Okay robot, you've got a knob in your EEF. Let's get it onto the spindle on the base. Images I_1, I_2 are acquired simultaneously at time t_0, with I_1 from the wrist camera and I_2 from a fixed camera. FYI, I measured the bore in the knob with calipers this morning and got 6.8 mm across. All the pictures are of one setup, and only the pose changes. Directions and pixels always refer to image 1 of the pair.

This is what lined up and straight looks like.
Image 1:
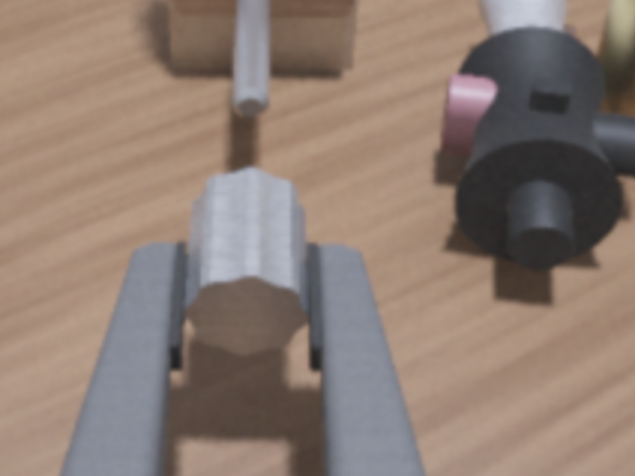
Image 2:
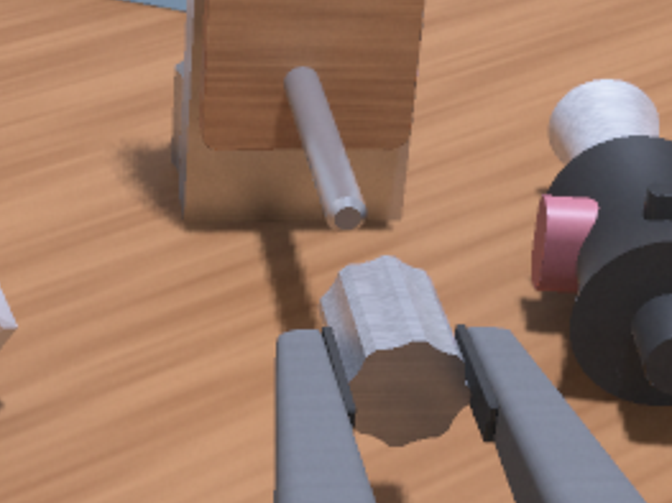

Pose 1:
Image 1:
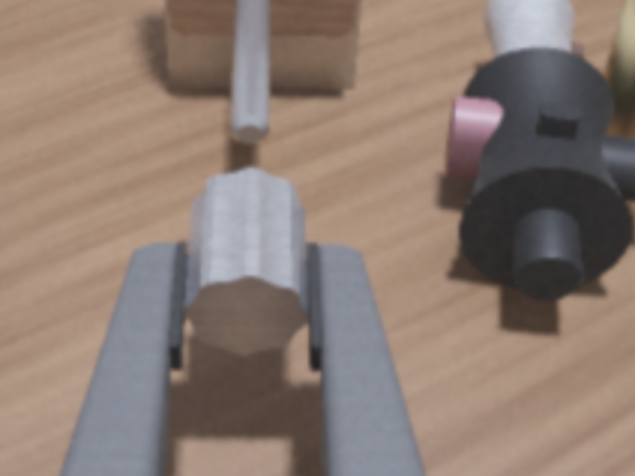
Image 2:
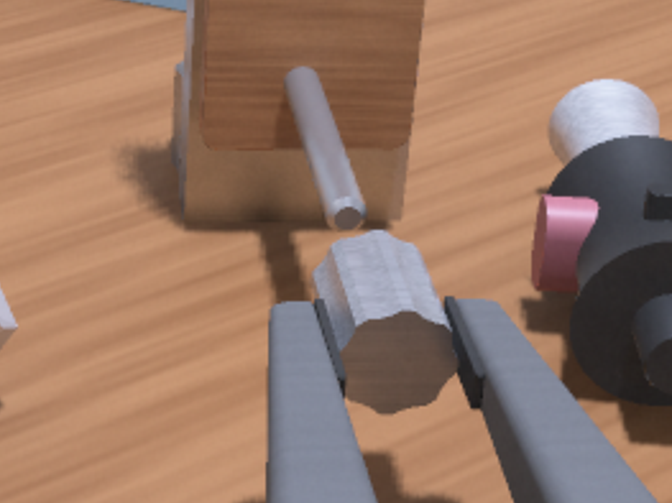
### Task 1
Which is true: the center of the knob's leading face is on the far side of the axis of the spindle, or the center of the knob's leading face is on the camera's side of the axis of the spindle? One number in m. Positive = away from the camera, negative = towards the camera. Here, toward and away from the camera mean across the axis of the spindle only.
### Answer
+0.0001
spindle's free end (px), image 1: (249, 134)
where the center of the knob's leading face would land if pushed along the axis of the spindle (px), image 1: (249, 135)

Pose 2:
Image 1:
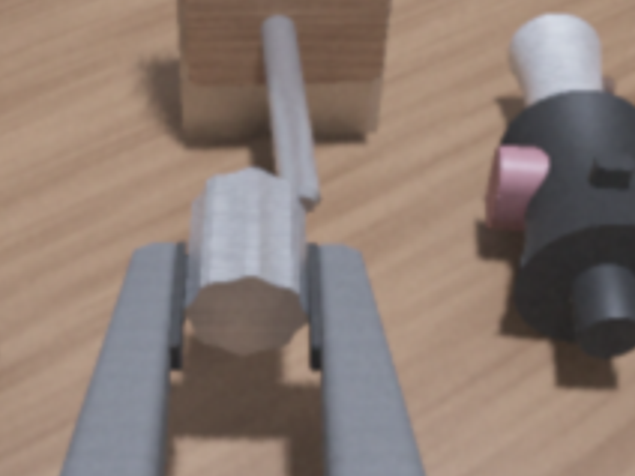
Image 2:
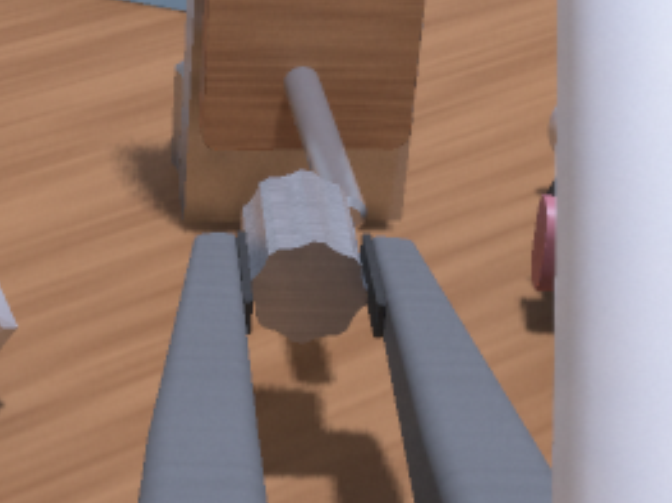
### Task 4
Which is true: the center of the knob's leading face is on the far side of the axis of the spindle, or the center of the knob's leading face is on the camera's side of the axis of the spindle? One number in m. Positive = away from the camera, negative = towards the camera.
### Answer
-0.0015
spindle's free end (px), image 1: (301, 205)
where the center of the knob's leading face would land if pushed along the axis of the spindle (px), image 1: (248, 204)
